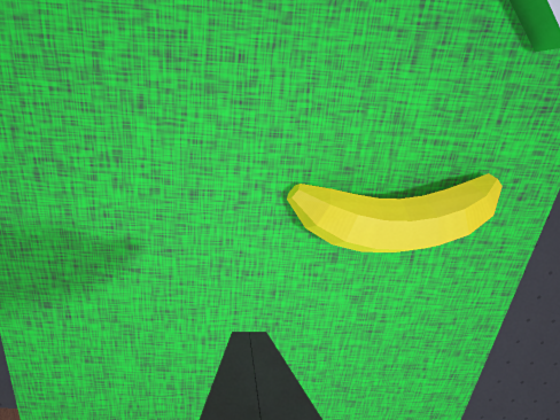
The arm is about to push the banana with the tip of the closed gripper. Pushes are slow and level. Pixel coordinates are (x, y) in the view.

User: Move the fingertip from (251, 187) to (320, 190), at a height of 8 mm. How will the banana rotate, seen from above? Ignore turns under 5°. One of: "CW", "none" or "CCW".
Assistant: none
